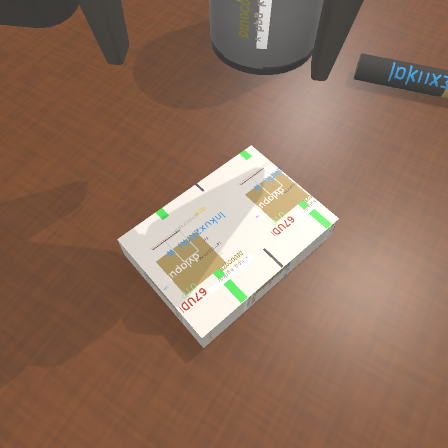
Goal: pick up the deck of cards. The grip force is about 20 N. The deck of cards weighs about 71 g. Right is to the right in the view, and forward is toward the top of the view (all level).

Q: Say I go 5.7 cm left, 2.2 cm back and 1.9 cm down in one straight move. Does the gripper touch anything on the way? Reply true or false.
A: false
